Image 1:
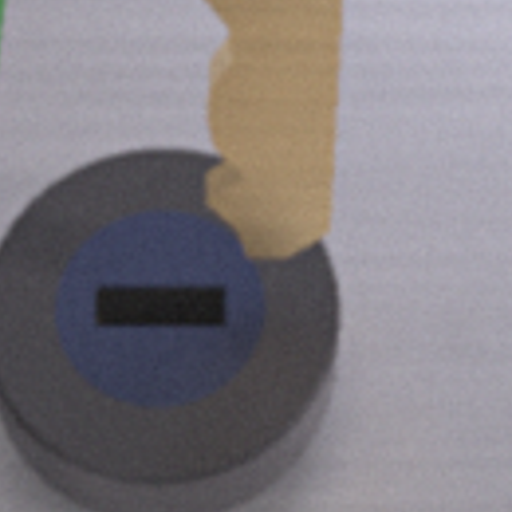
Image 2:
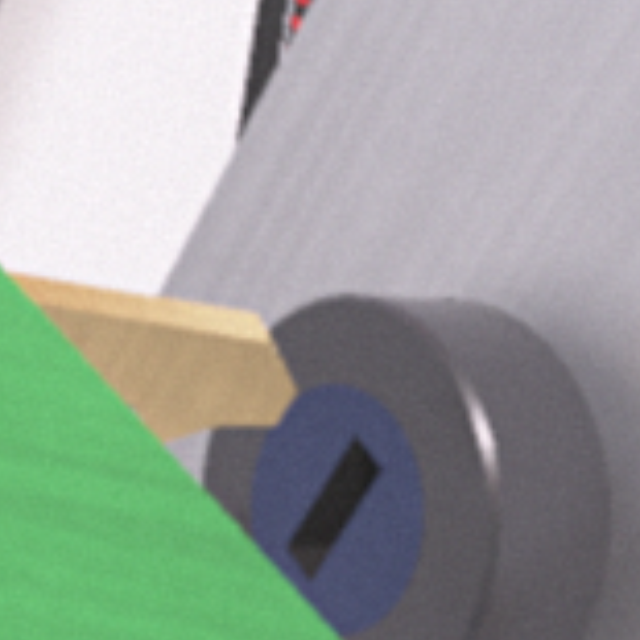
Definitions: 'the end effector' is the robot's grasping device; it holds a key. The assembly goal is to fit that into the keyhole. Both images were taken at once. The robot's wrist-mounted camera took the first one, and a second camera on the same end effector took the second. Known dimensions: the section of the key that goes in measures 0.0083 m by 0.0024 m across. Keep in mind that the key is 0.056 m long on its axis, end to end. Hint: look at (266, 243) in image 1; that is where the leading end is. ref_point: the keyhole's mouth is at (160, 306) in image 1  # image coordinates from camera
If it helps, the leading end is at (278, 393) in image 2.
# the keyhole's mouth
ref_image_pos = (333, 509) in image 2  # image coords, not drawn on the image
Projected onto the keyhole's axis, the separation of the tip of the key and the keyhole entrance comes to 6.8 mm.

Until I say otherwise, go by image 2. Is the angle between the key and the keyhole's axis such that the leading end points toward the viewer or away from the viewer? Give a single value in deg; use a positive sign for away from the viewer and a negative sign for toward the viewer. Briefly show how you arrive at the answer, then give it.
If it were straight, the key would be seen about 51° from end-on
It's seen about 59° from end-on
Its rear end leans 59 - 51 = 8° away from the viewer, so its leading end points toward the viewer
Final answer: -8

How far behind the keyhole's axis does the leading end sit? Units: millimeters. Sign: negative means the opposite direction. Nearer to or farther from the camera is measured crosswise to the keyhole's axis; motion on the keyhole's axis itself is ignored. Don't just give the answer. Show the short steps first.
Image 2: leading end at (278, 393), keyhole at (333, 509)
Image 1: leading end at (266, 243), keyhole at (160, 306)
Let g be the gap along the axis, d the offset away from image 2's camera, and s the offset downward in image 2
s ≈ -6.3 mm
In image 2 it looks 2.7 mm out along the axis: 0.76 g + 0.65 d + 0.02 s = 2.7
In image 1 it looks 7.2 mm across the axis (right is positive): -0.6 d - 0.8 s = 7.2
Solving: g = 6.8 mm, d = -3.6 mm
Final answer: -3.6

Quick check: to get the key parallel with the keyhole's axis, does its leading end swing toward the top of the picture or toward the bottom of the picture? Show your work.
Leading end at (278, 393)
10 mm back along its center line: (113, 366)
If it were straight, that would be at (125, 389)
The difference has a component of 23.6 px toward the top of the picture
At about 18.81 px/mm, that's 23.6 / 18.81 = 1.3 mm
Its rear end leans asin(1.3 / 10) = 7° that way, so its leading end points toward the bottom of the picture
Final answer: up

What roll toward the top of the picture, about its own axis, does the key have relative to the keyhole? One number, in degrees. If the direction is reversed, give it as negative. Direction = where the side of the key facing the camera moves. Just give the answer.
-2

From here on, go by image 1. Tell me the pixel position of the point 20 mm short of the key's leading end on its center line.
(270, 46)

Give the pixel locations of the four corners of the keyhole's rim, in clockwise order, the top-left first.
(95, 286), (225, 285), (225, 326), (94, 327)

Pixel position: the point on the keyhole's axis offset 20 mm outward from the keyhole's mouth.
(150, 173)

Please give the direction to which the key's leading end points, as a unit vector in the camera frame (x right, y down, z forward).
[-0.01, 0.71, 0.71]

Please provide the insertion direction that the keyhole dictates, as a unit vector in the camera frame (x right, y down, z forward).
[0.00, 0.57, 0.82]

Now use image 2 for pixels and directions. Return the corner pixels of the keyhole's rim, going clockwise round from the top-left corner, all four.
(356, 433), (383, 469), (311, 583), (285, 547)

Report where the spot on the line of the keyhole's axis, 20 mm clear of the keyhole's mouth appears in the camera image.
(34, 506)

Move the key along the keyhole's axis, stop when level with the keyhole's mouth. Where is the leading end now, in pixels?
(379, 396)

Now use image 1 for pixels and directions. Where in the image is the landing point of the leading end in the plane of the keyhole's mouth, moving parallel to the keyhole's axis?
(265, 285)
